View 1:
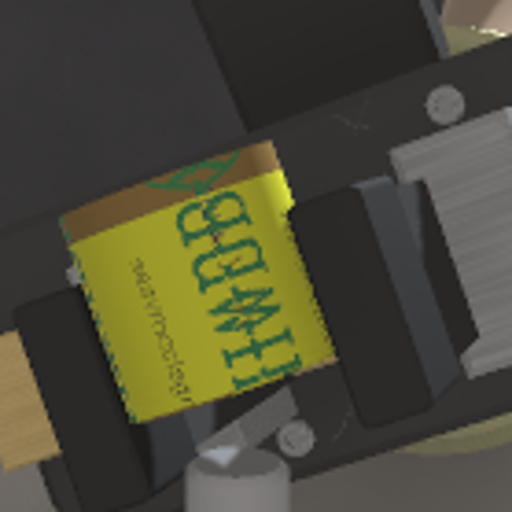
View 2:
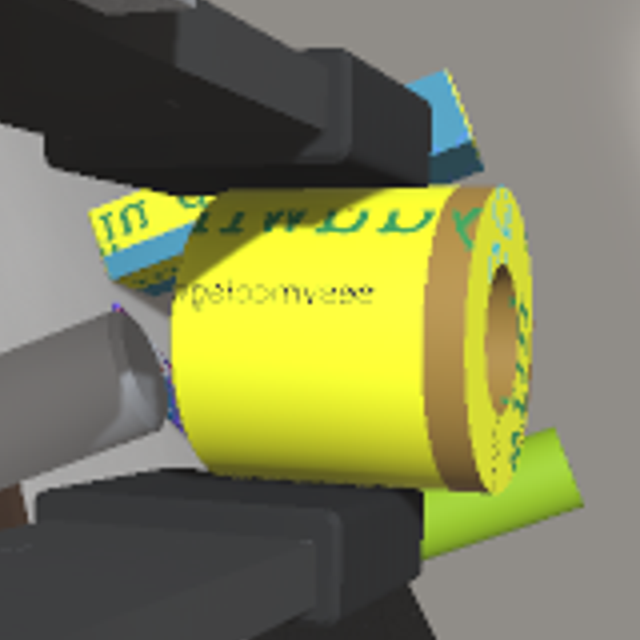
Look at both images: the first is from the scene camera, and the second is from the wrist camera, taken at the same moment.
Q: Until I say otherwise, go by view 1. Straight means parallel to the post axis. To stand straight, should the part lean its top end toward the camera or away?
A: toward

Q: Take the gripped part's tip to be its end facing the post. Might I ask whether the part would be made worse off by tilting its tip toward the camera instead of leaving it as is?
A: Yes

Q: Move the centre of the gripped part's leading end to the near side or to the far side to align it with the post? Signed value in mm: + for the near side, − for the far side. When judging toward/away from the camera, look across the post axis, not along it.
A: 0.9

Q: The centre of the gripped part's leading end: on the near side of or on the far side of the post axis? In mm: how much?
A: 0.9 mm to the far side

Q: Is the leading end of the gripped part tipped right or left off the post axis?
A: right

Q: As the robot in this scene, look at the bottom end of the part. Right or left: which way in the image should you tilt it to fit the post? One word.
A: left
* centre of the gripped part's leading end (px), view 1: (238, 385)
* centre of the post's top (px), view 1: (237, 462)
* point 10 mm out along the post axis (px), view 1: (235, 364)
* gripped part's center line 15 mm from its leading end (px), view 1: (186, 239)
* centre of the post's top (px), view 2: (145, 366)
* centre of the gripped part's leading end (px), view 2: (231, 333)
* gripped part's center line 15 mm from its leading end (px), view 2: (420, 337)
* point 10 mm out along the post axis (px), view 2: (263, 322)
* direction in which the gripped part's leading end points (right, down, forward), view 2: [-0.93, -0.01, 0.36]
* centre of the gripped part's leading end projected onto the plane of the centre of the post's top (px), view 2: (142, 366)
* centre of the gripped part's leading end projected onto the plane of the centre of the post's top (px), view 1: (239, 458)
